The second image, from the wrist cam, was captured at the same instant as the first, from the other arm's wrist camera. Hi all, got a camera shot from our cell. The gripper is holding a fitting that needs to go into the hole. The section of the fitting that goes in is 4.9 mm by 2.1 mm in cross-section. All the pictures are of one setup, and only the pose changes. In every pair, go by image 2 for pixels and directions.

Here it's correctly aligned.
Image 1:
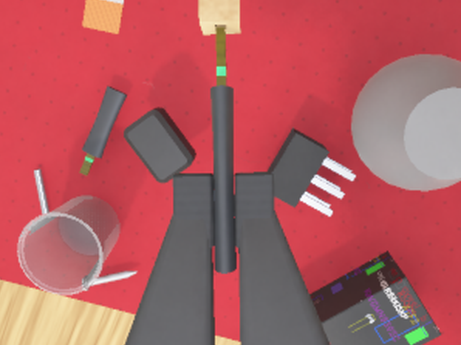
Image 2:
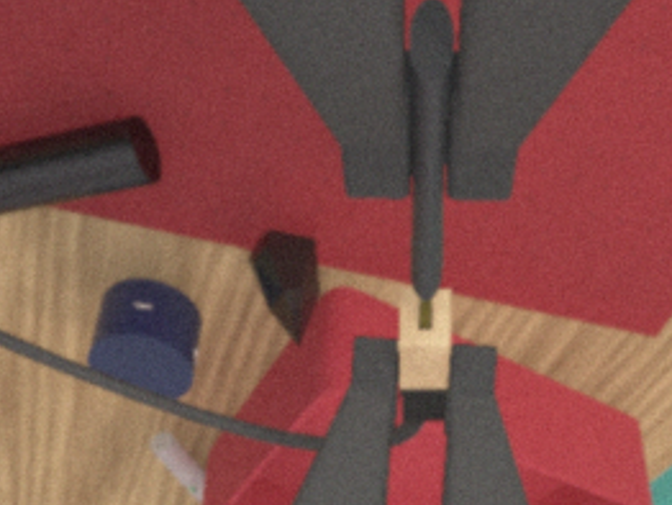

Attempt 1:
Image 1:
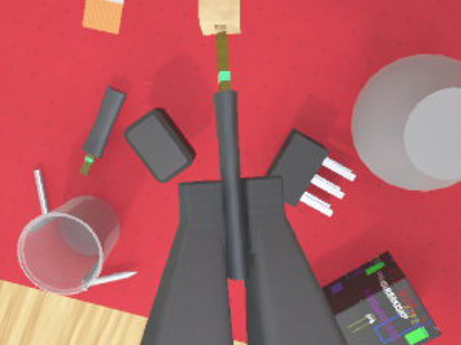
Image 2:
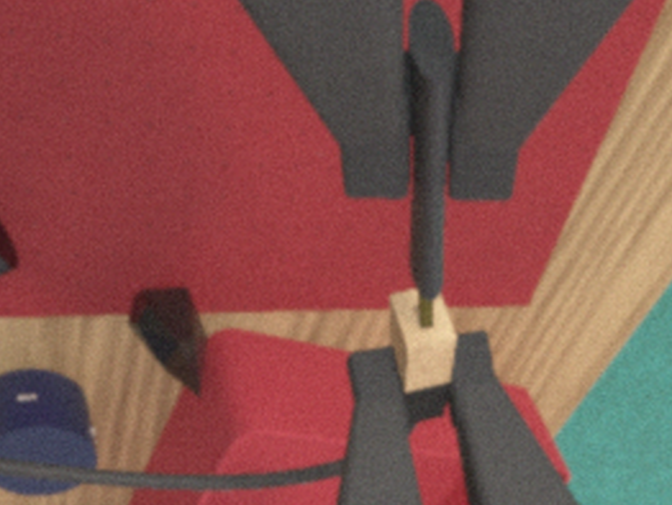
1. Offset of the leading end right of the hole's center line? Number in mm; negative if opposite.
0
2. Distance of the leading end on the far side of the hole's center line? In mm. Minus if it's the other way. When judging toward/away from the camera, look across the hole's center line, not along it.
-1
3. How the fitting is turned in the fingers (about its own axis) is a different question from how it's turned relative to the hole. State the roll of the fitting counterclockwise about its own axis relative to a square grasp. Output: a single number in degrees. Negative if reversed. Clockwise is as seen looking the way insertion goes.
9
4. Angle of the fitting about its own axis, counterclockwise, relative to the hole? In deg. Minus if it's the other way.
-9
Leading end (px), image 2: (425, 316)

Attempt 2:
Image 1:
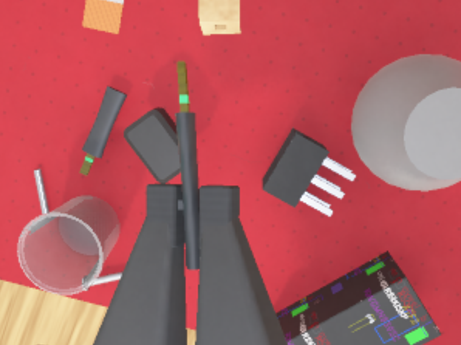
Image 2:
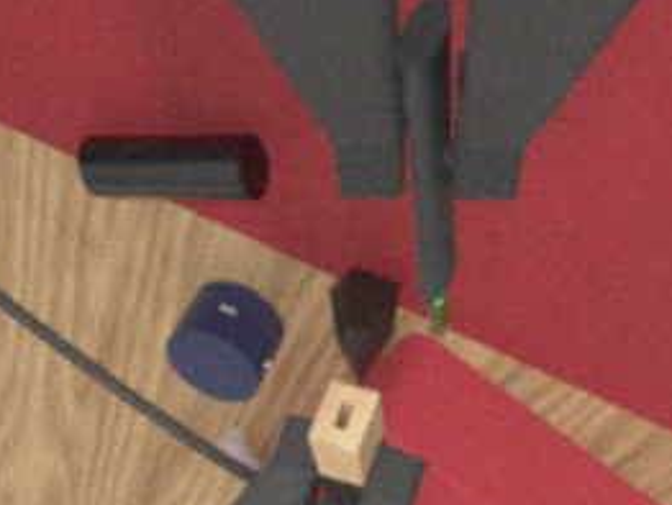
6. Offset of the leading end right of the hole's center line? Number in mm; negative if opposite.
19
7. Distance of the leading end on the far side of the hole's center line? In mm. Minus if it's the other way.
14
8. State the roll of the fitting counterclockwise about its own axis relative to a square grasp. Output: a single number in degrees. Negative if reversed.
-17
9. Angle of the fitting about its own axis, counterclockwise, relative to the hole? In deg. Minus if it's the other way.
0
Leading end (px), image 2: (441, 325)

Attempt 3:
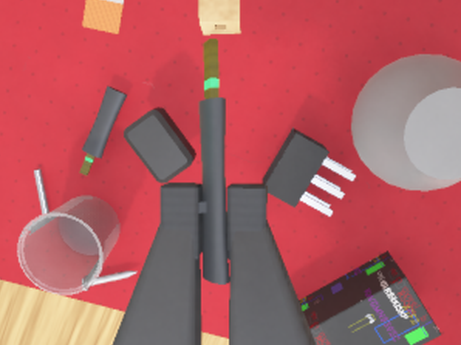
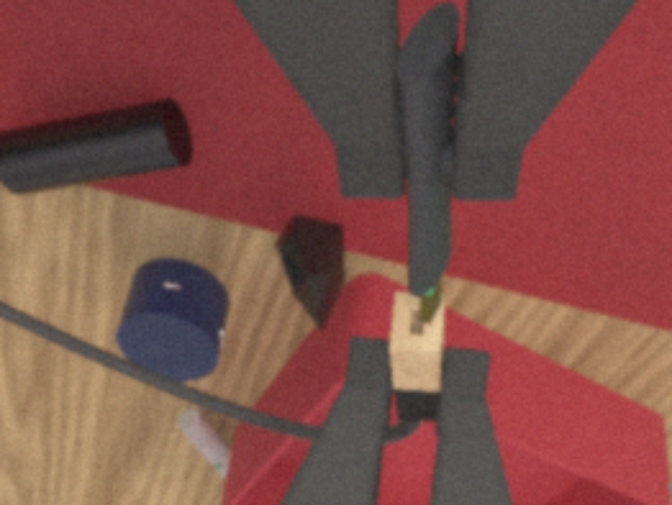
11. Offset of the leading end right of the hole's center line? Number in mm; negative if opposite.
2
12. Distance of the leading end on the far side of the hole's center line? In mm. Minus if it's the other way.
0
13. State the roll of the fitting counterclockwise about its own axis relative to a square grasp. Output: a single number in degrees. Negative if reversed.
-24
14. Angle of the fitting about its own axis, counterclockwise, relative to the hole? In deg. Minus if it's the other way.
-20
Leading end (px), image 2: (430, 312)

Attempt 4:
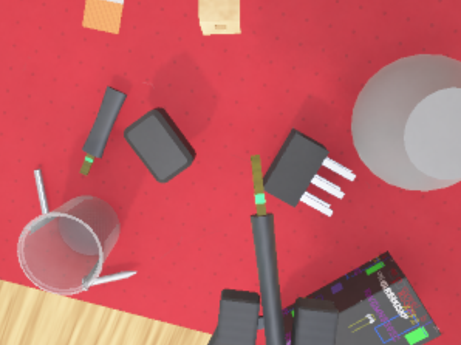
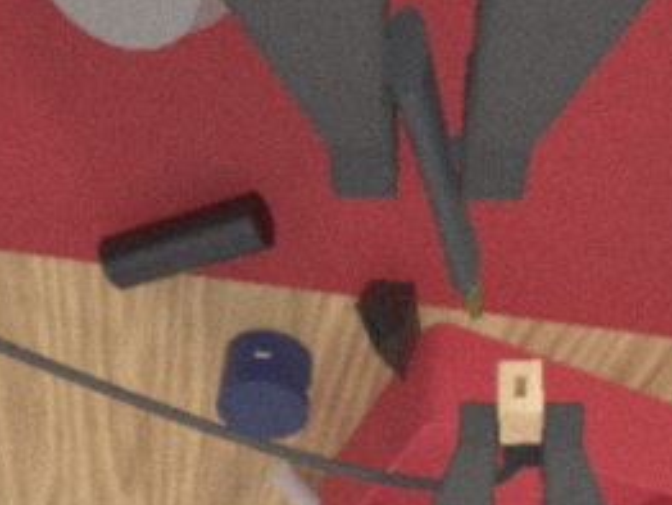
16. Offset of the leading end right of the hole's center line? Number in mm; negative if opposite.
-7
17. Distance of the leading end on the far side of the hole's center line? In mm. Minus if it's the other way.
0
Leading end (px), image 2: (476, 306)

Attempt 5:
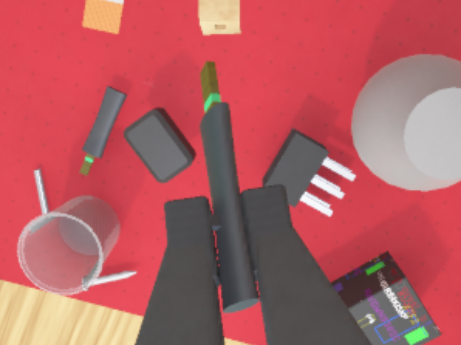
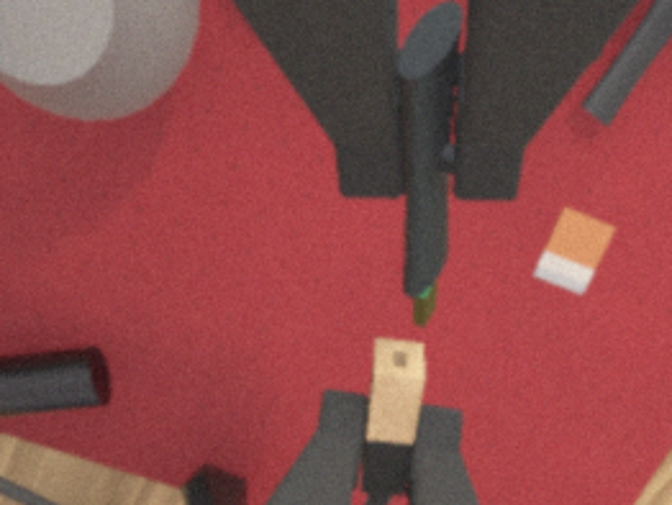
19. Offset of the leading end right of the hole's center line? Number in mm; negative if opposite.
3
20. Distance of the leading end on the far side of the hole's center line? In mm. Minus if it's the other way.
1
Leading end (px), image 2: (424, 316)
